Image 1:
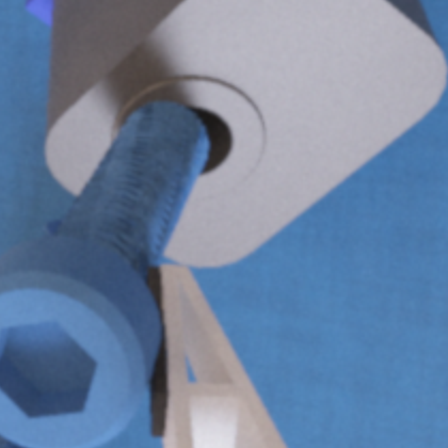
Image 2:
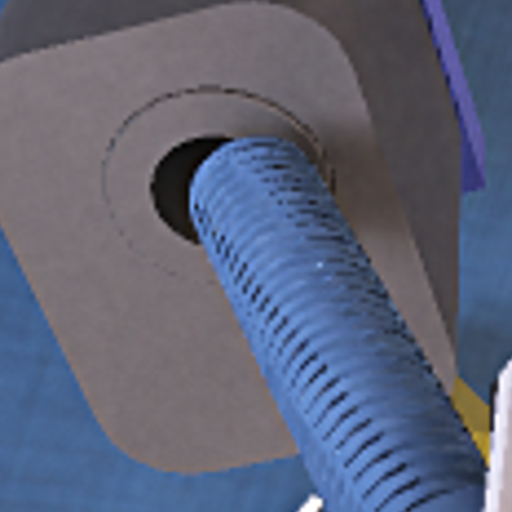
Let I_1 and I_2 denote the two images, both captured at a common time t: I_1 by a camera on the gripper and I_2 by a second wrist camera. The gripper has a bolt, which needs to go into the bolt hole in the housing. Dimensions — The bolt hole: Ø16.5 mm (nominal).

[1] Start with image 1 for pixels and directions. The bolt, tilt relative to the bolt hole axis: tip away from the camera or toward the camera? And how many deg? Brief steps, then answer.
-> Tip at [165, 141]
50 mm back along its center line: [104, 254]
If it were straight, that would be at [181, 341]
The difference has a component of 76.5 px toward the camera
At about 5.01 px/mm, that's 76.5 / 5.01 = 15.3 mm
Its back end leans asin(15.3 / 50) = 18° that way, so its tip points away from the camera
So: away, 18°
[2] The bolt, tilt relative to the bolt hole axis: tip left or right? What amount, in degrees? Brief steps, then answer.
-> Tip at [165, 141]
50 mm back along its center line: [104, 254]
If it were straight, that would be at [181, 341]
The difference has a component of 67.2 px left
At about 6.81 px/mm, that's 67.2 / 6.81 = 9.9 mm
Its back end leans asin(9.9 / 50) = 11° that way, so its tip points right
So: right, 11°
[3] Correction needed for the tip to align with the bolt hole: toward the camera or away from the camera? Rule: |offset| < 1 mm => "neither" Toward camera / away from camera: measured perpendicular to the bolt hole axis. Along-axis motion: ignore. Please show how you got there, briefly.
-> Image 1: tip at [165, 141], bolt hole at [188, 142]
Image 2: tip at [251, 190], bolt hole at [218, 193]
Let g be the gap along the axis, d the offset away from image 1's camera, and s the offset to the right in image 1
s ≈ -4.1 mm
In image 1 it looks -0.7 mm out along the axis: 0.6 g + 0.8 d + 0.01 s = -0.7
In image 2 it looks 3.7 mm across the axis (right is positive): -0.97 d - 0.23 s = 3.7
Solving: g = 2.7 mm, d = -2.8 mm
So: away
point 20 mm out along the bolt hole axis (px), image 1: [195, 212]
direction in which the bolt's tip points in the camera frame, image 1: [0.28, -0.29, 0.92]
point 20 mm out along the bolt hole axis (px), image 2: [197, 294]
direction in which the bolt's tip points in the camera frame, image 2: [-0.32, -0.50, 0.81]
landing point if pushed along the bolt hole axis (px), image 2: [253, 177]
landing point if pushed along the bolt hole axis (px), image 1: [164, 131]
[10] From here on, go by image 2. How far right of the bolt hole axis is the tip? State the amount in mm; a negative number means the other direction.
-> 3.8
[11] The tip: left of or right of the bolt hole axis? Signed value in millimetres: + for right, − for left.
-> 3.8
